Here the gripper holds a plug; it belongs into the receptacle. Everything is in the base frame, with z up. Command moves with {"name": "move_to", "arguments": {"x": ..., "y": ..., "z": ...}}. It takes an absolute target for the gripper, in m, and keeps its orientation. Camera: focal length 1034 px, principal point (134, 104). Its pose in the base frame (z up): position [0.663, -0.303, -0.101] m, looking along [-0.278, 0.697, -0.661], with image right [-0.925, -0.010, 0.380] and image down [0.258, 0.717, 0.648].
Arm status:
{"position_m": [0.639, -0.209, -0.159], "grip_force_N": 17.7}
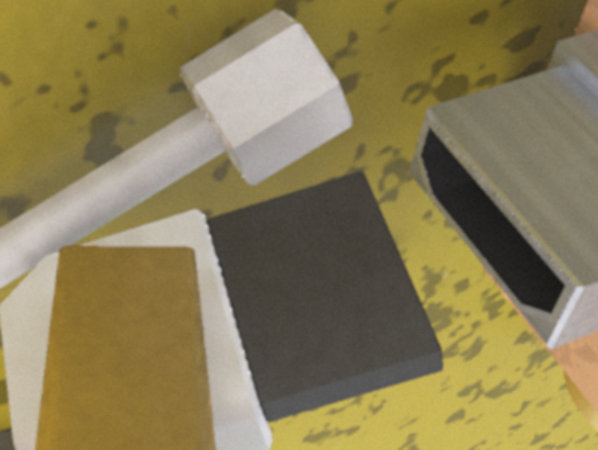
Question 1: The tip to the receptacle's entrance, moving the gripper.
{"name": "move_to", "arguments": {"x": 0.629, "y": -0.211, "z": -0.160}}
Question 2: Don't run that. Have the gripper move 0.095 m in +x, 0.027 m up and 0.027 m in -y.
{"name": "move_to", "arguments": {"x": 0.734, "y": -0.236, "z": -0.132}}
